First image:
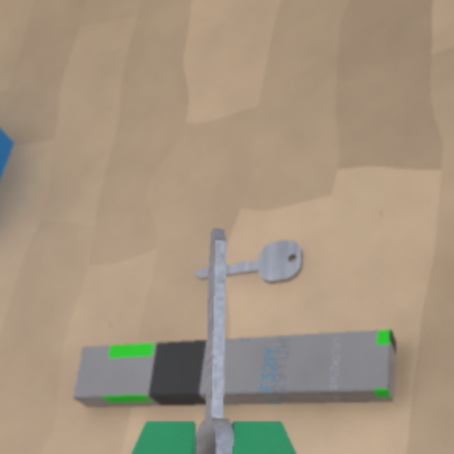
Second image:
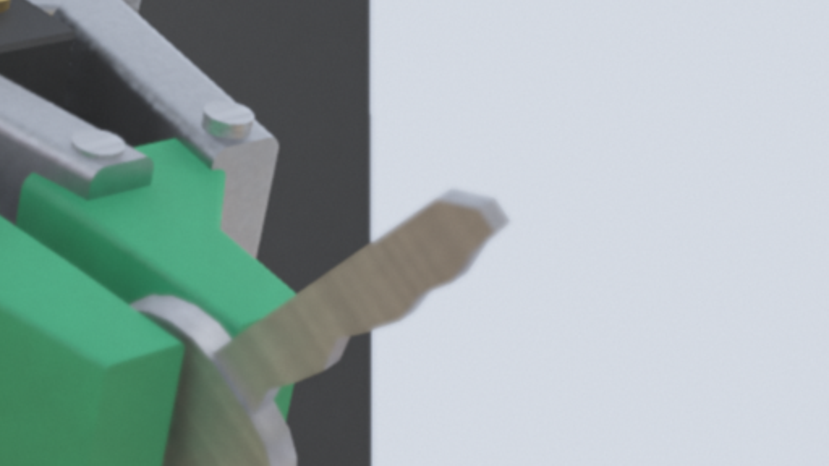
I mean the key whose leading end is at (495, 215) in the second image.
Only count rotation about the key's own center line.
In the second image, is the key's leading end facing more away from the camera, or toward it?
Toward

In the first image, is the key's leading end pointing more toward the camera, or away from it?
Away

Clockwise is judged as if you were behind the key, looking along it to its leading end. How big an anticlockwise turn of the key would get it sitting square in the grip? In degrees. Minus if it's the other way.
12
